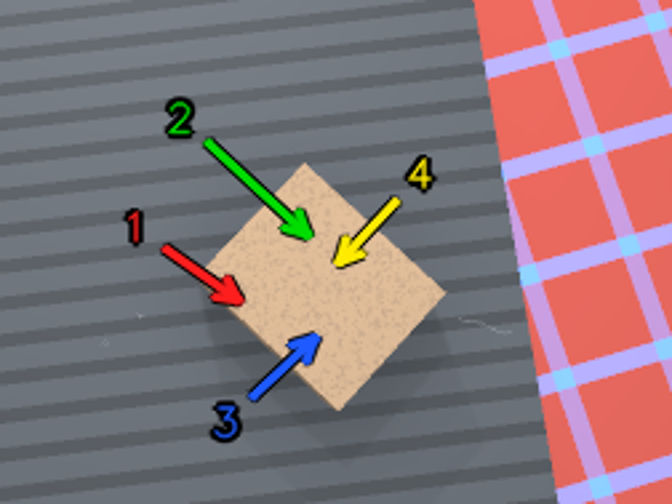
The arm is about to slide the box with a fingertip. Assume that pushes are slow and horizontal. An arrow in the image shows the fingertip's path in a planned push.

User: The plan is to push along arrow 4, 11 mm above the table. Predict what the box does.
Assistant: It slides along with almost no turn.
